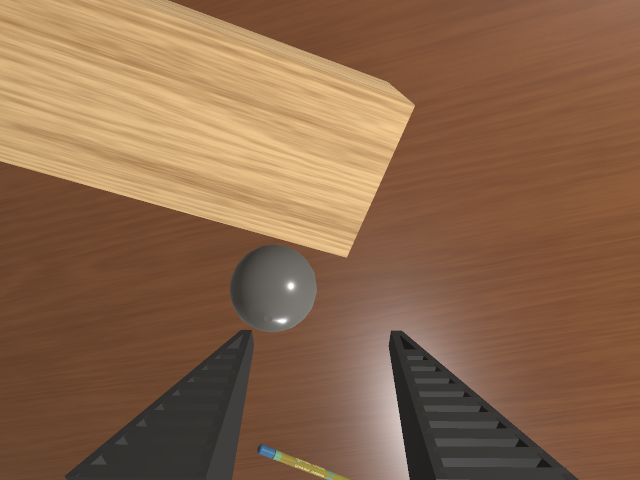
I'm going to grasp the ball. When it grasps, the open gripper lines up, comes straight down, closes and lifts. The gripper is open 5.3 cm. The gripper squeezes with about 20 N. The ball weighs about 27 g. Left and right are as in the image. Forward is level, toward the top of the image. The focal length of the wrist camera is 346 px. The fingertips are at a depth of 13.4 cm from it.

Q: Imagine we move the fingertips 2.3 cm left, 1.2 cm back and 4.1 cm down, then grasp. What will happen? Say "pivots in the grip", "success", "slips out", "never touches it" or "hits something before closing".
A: success
